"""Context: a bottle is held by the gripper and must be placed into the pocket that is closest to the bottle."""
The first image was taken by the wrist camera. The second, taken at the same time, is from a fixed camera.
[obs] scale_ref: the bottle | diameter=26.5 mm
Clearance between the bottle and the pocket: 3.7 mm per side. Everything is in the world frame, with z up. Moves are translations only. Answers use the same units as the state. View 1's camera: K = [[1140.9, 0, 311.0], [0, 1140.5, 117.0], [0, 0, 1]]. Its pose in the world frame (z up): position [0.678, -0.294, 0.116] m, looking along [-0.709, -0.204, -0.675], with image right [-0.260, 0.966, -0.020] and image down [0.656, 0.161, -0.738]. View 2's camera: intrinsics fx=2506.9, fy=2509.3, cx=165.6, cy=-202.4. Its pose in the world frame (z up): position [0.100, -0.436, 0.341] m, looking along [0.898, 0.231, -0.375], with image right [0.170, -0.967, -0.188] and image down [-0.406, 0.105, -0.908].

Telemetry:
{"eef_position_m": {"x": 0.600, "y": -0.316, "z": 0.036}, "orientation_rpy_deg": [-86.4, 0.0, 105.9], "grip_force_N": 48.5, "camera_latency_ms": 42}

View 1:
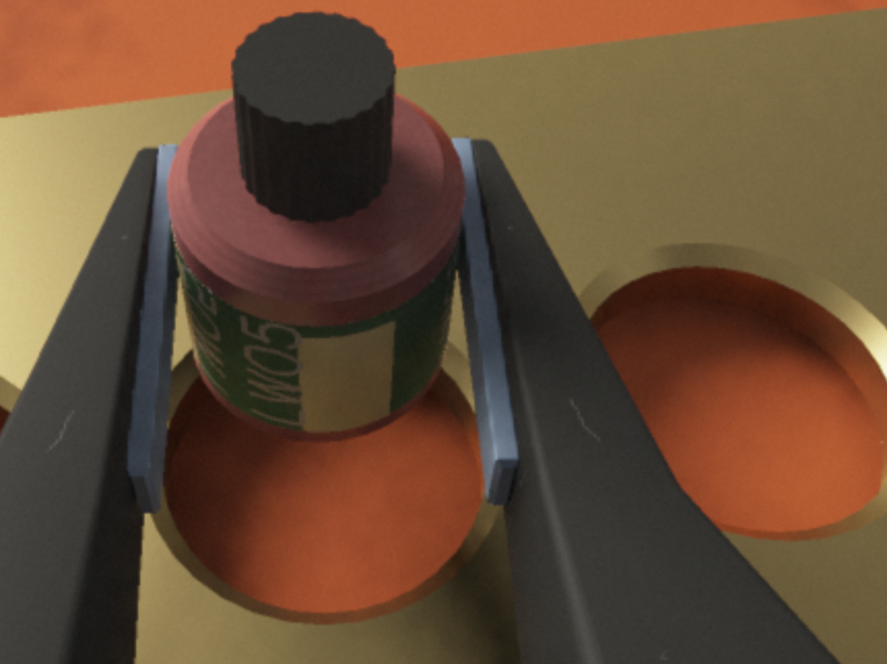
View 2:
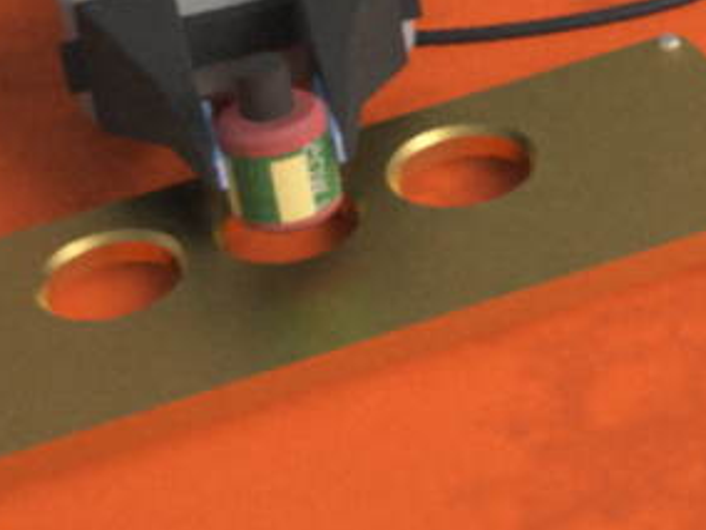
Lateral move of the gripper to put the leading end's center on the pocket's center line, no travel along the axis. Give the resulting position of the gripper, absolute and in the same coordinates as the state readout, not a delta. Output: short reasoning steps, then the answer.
Now at {"x": 0.600, "y": -0.316, "z": 0.036}
Move by {"x": 0.008, "y": 0.002, "z": 0.000}
x: 0.600 + 0.008 = 0.608
y: -0.316 + 0.002 = -0.314
z: 0.036 + 0.000 = 0.036
Answer: {"x": 0.608, "y": -0.314, "z": 0.036}
